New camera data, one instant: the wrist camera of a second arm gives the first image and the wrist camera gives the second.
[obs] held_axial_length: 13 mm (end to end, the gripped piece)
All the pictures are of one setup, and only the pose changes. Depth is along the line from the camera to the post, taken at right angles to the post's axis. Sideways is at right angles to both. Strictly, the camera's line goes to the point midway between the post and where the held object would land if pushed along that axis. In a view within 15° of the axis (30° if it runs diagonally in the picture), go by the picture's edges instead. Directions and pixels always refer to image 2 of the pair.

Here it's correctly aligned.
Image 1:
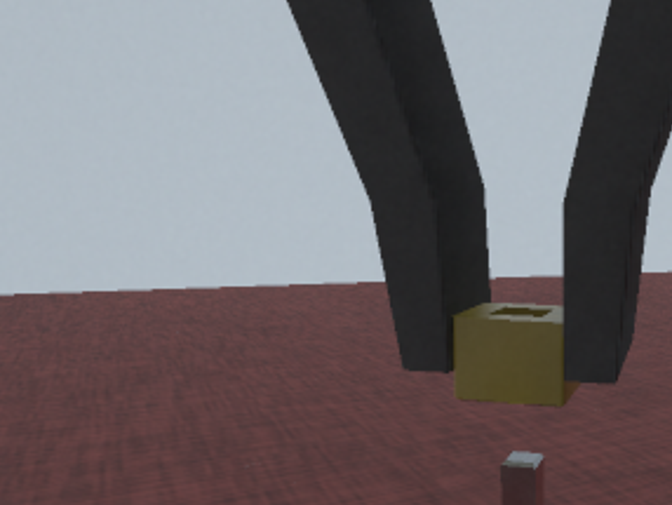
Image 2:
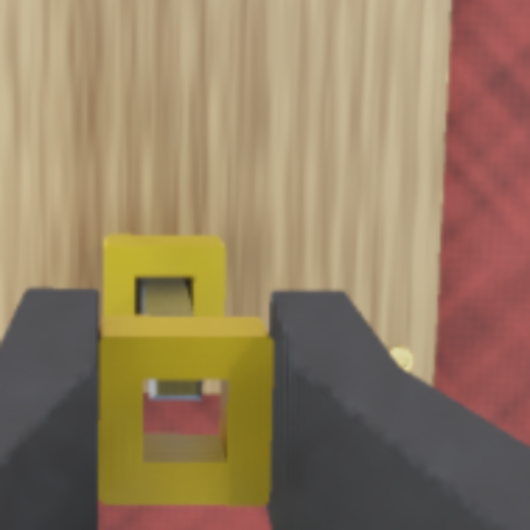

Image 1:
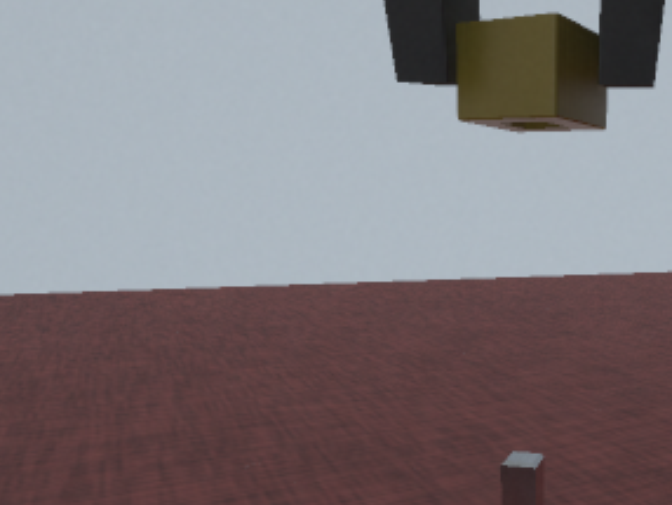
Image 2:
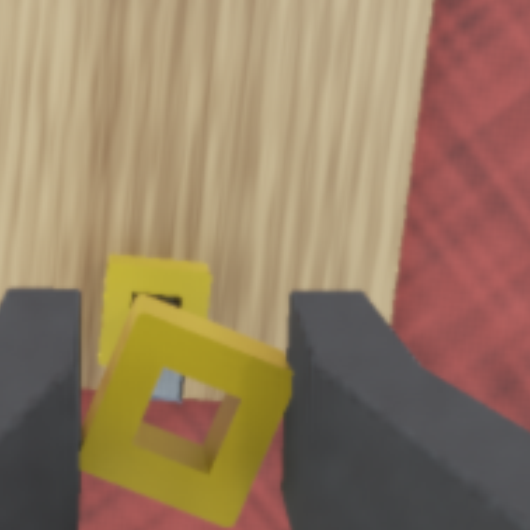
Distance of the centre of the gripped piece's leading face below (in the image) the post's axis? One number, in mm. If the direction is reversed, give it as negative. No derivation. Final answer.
-8.8
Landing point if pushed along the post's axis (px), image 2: [167, 317]
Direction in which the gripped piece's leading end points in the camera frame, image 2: [0.02, -0.20, 0.98]
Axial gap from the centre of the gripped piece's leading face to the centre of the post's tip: 53.2 mm

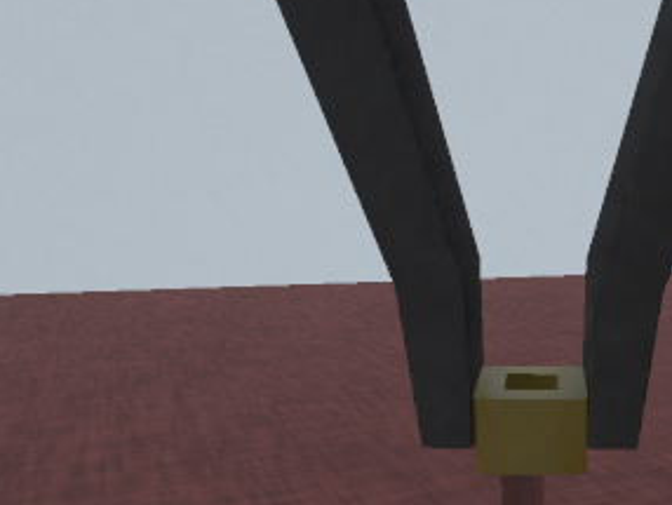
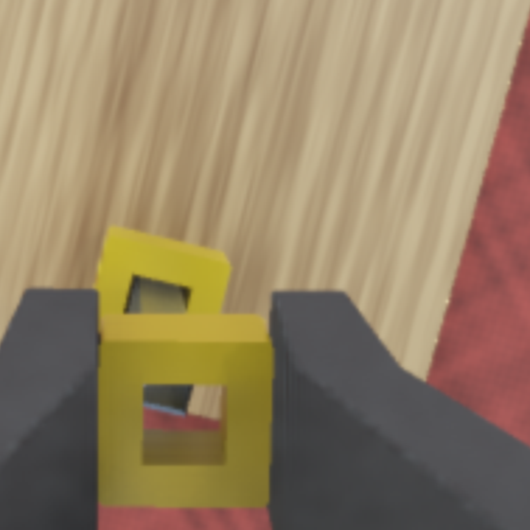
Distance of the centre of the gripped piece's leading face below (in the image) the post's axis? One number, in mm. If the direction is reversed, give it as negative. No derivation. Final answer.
0.6
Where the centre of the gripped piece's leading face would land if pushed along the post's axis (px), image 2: [181, 390]
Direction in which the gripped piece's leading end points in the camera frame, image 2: [0.03, -0.26, 0.96]
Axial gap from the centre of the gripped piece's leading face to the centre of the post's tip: 0.8 mm

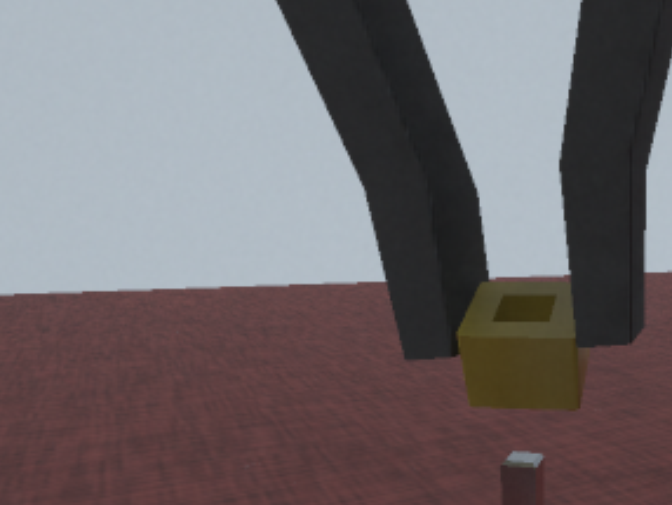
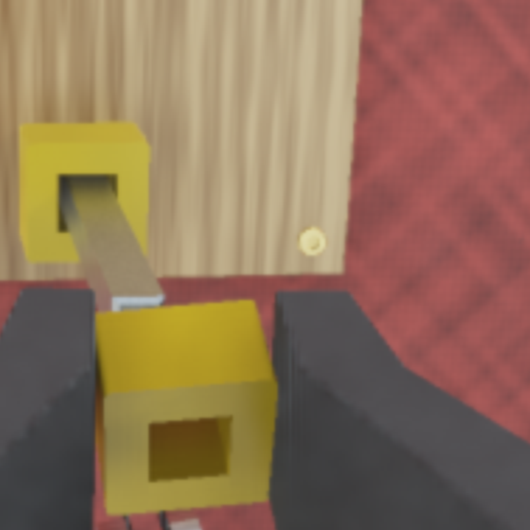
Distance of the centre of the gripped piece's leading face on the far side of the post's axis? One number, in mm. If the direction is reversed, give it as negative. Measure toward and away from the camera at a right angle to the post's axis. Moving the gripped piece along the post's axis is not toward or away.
0.8
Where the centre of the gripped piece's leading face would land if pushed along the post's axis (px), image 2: [153, 324]
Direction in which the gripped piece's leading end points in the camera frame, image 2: [-0.10, -0.67, 0.74]
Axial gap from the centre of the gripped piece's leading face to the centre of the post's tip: 14.0 mm
